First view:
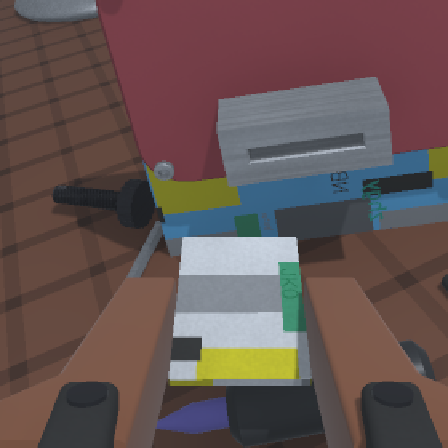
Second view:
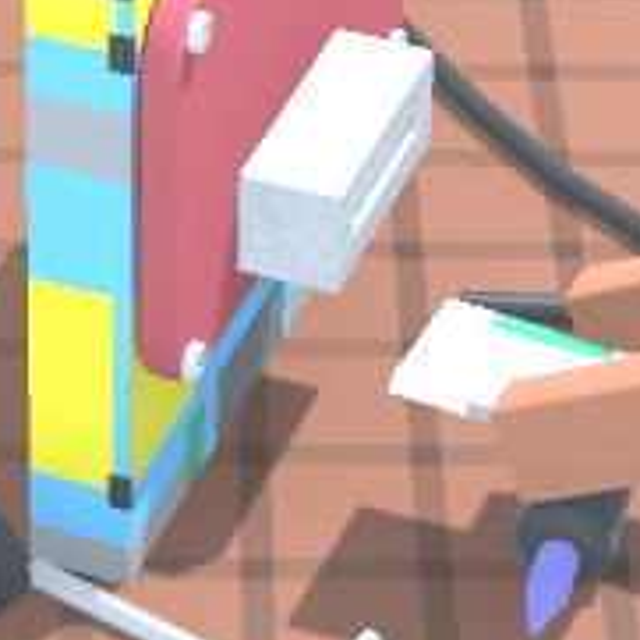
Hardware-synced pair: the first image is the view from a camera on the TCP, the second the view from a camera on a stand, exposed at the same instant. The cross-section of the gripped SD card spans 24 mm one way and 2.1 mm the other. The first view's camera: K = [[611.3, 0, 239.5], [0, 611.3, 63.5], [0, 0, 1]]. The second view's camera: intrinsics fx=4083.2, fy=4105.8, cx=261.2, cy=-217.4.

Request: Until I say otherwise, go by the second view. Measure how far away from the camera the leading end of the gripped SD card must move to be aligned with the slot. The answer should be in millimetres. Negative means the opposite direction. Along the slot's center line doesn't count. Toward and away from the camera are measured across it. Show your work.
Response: The second view: leading end at (418,343), slot at (386,169)
The first view: leading end at (239,239), slot at (306,148)
Let g be the gap along the axis, d the offset away from the second view's camera, and s the offset downward in the second view
s ≈ 20.9 mm
In the second view it looks 9.0 mm out along the axis: 0.97 g + 0.25 d - 0.01 s = 9.0
In the first view it looks -17.1 mm across the axis (right is positive): 0.78 d - 0.62 s = -17.1
Solving: g = 10.9 mm, d = -5.3 mm
Final answer: +5.3
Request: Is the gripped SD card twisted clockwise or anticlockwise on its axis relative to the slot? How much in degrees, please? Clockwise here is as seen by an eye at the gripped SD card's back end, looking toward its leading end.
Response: Clockwise, 10°
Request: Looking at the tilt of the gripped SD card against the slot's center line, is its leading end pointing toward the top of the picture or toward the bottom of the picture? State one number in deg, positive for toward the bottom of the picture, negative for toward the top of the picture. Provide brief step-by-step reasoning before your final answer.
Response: Leading end at (418,343)
10 mm back along its center line: (491,366)
If it were straight, that would be at (492,362)
The difference has a component of 4.4 px toward the bottom of the picture
At about 7.88 px/mm, that's 4.4 / 7.88 = 0.6 mm
Its back end leans asin(0.6 / 10) = 3° that way, so its leading end points toward the top of the picture
Final answer: -3
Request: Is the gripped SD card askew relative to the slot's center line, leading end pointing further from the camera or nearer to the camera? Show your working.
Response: If it were straight, the gripped SD card would be seen about 76° from end-on
It's seen about 78° from end-on
Its back end leans 78 - 76 = 2° further from the camera, so its leading end points nearer to the camera
Final answer: Nearer
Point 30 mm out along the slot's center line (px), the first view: (322,246)
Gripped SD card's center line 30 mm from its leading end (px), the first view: (240,371)
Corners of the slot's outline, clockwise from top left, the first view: (248,150), (363,134), (364,146), (250,162)
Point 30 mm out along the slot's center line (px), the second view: (605,221)
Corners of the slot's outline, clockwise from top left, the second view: (417,110), (417,129), (354,231), (355,211)
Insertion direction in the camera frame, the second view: [-0.93, -0.19, 0.30]
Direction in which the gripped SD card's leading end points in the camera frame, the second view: [-0.93, -0.25, 0.27]
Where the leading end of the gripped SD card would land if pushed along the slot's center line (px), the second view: (340,324)
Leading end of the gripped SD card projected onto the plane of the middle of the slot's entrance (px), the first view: (239,206)
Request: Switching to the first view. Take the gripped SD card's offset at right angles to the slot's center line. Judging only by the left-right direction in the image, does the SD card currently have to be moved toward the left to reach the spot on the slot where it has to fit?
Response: No
